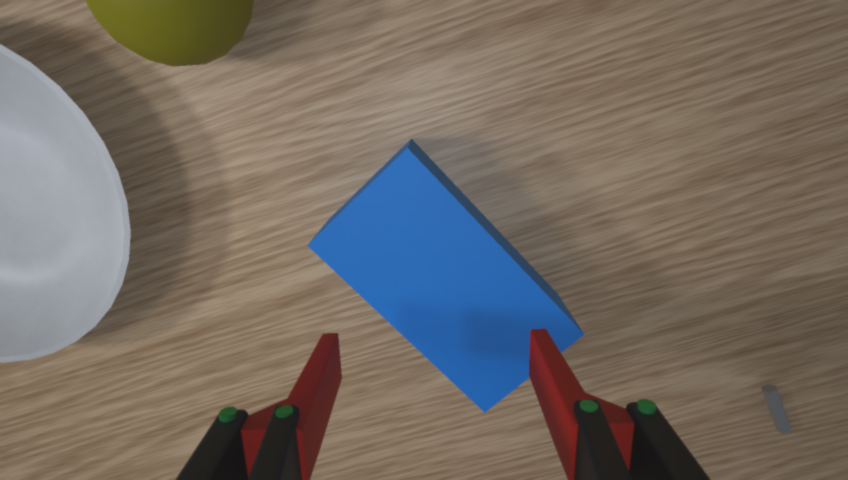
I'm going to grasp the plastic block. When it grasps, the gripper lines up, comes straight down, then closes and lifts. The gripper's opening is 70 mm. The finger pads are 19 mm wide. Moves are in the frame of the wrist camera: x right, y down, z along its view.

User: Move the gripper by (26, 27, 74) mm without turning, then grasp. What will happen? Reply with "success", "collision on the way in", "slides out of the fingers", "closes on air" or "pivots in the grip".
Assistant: slides out of the fingers

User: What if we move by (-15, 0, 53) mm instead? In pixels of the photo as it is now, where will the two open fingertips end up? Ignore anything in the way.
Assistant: (328, 329) and (474, 326)

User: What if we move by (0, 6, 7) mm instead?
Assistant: (343, 368) and (525, 364)

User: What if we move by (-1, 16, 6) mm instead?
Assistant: (340, 393) and (523, 390)

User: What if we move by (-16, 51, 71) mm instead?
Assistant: (333, 422) and (469, 419)

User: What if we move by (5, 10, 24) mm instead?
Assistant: (361, 365) and (528, 362)

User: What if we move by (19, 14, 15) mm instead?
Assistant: (394, 383) and (568, 379)

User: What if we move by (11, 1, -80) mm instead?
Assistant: (325, 451) and (666, 445)
